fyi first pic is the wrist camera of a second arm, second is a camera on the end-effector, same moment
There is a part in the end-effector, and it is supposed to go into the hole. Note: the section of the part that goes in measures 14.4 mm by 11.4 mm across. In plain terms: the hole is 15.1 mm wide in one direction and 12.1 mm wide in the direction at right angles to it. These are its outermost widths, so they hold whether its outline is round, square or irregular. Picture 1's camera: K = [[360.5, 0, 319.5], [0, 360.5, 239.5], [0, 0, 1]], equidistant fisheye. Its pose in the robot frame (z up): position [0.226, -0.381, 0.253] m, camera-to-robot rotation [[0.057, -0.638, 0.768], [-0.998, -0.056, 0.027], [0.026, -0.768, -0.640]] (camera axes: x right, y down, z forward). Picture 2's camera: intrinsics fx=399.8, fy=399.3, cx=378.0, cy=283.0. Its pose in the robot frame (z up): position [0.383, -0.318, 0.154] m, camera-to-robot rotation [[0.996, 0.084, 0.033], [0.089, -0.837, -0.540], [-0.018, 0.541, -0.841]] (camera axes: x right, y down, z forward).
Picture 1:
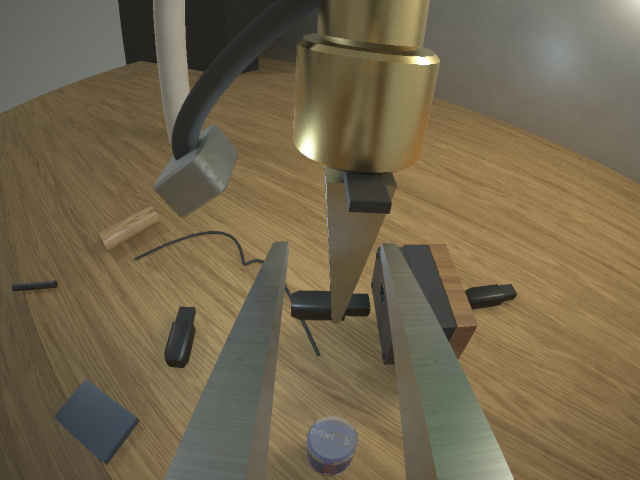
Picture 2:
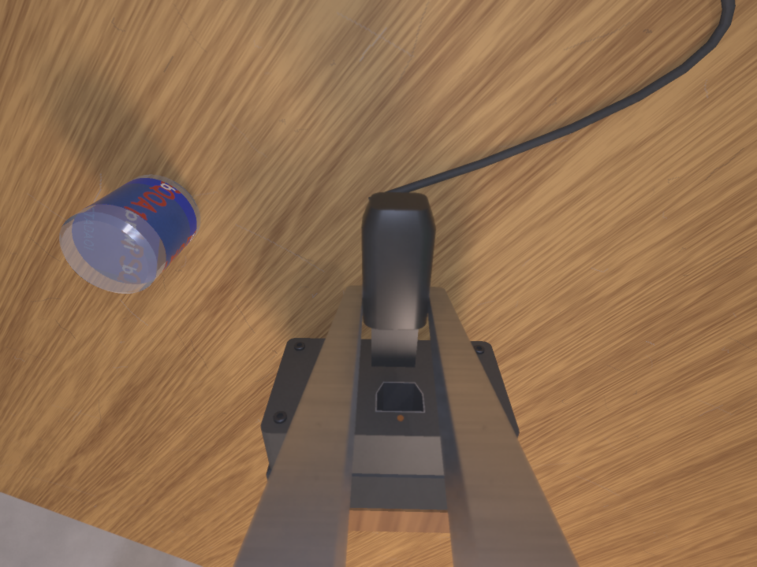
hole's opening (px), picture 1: (382, 294)
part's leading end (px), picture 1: (368, 306)
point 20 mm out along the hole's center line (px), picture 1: (354, 294)
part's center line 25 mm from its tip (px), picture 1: (334, 305)
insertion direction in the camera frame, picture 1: [1.00, 0.00, 0.04]
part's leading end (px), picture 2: (392, 355)
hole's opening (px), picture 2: (399, 396)
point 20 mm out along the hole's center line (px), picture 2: (402, 351)
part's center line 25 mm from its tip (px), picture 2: (395, 295)
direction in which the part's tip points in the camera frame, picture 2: [-0.01, 0.82, 0.57]
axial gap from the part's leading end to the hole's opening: 9.0 mm
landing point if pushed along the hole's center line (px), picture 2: (392, 374)
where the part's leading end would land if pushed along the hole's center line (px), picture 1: (380, 305)
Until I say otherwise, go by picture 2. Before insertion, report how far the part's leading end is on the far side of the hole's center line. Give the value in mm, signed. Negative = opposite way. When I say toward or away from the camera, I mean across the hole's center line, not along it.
10.0
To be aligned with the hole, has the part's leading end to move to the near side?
yes
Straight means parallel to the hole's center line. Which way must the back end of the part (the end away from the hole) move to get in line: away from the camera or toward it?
Away from the camera
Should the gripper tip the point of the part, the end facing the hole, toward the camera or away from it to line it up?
Toward the camera
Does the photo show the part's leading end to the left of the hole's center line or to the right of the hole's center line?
left
